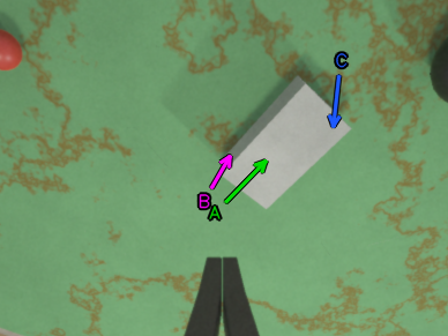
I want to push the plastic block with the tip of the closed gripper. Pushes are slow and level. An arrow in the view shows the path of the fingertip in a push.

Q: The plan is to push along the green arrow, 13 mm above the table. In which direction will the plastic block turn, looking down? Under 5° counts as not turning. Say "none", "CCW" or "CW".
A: none
